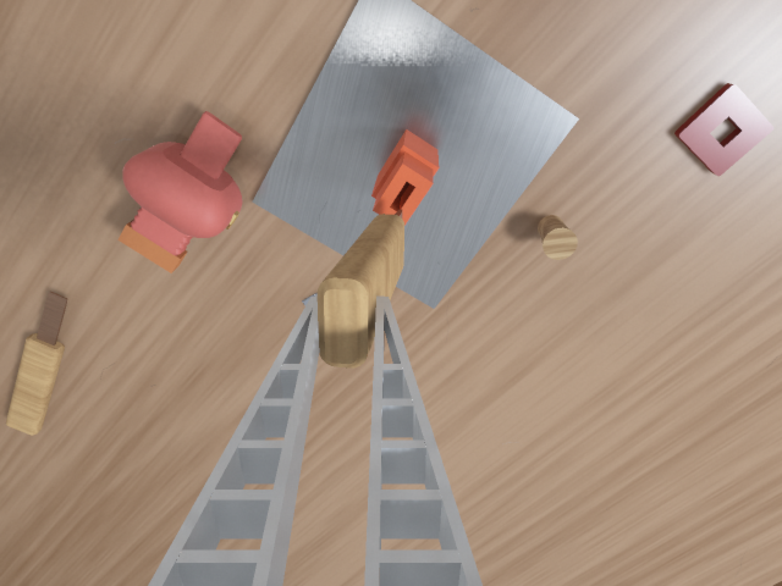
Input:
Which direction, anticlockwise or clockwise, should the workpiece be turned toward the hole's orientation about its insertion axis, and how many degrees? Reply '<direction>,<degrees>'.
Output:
clockwise,32

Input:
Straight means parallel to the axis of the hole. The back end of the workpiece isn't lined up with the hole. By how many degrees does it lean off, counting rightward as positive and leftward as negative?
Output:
-5°

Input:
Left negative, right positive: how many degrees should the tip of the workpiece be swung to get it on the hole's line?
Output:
-5°

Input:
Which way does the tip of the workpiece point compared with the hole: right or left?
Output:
Right

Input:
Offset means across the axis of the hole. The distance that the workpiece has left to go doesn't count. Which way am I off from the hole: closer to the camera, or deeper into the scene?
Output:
Deeper into the scene.

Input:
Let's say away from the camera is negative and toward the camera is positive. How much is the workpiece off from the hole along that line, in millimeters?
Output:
-7 mm

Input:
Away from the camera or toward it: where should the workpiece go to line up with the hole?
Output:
Toward it

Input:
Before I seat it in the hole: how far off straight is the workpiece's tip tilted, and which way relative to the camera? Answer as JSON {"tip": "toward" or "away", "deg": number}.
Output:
{"tip": "away", "deg": 7}
